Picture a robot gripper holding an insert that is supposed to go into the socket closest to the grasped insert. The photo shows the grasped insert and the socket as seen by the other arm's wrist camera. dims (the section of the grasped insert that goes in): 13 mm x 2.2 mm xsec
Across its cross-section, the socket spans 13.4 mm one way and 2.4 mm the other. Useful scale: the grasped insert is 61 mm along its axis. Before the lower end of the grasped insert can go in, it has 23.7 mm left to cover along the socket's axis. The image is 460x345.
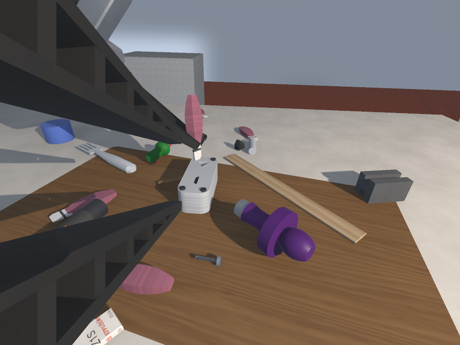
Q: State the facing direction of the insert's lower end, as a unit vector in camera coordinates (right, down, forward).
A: [0.05, 0.96, 0.28]

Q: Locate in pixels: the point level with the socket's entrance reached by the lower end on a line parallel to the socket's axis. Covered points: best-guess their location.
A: (198, 180)

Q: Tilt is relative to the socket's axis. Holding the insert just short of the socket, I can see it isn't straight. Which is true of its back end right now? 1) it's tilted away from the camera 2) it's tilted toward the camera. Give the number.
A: 1

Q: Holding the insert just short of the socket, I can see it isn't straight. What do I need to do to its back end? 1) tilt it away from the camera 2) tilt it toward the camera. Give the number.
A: 2

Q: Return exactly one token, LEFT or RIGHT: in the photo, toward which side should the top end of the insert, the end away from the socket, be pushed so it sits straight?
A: RIGHT

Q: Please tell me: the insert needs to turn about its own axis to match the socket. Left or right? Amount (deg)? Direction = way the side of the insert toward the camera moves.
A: Unclear from this view: somewhere between 10° left and 25° right. I'd look again from closer, or from another side.

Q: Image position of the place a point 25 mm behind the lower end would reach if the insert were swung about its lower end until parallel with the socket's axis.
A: (196, 135)

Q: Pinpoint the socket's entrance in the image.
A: (196, 180)

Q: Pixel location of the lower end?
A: (197, 159)
